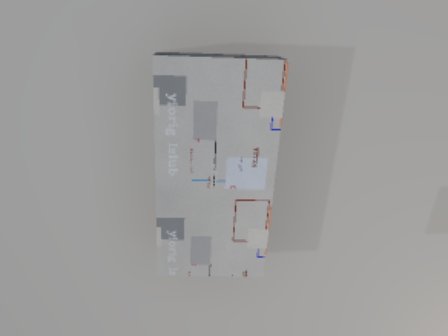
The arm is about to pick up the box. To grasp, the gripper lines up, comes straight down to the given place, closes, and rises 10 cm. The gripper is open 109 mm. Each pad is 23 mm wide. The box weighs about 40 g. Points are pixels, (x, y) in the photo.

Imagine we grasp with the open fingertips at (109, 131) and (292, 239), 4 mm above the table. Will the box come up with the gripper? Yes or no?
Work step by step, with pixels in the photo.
Way in: clear.
The fingers overlap it by 27 mm from their tips.
Width at the pads: 70 mm
Once gripped, the pads press on it about 15° from head-on.
Weight: about 40 g
Center of mass: (213, 171), 12 mm horizontally from the middle of where it's gripped
The pads can hold that.
Answer: Yes
